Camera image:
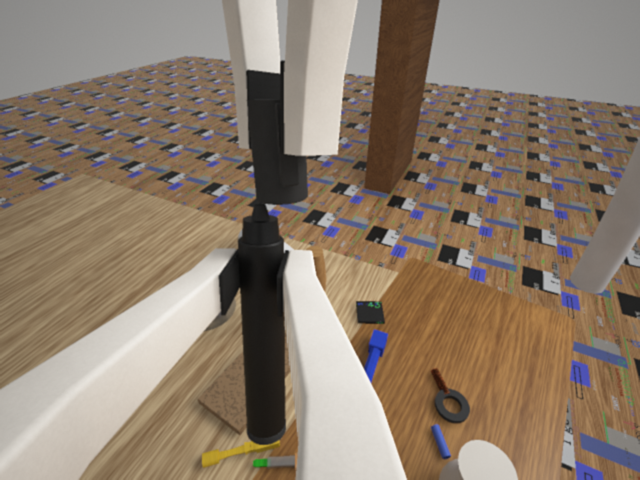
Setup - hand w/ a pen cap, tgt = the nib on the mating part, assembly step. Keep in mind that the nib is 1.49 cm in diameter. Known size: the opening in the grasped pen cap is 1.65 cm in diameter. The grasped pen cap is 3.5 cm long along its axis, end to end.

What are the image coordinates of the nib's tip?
(260, 204)
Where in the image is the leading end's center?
(282, 197)
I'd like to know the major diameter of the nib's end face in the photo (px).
12 px
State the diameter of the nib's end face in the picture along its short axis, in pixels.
2 px
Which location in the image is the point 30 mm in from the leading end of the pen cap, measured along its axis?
(276, 114)
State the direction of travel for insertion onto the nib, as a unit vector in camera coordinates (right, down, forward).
[-0.02, 0.96, 0.29]
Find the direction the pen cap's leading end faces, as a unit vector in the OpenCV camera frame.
[0.03, 0.93, 0.37]
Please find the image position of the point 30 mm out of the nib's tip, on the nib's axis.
(257, 122)
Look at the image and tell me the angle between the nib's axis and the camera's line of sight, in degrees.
78 degrees
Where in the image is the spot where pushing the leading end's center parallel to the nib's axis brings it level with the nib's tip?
(282, 205)
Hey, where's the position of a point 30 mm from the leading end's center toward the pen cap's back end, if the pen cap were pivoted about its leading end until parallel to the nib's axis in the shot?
(281, 114)
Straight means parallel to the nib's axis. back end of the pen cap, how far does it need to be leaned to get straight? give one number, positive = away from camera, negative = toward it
+5°
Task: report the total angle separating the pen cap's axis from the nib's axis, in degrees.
6 degrees
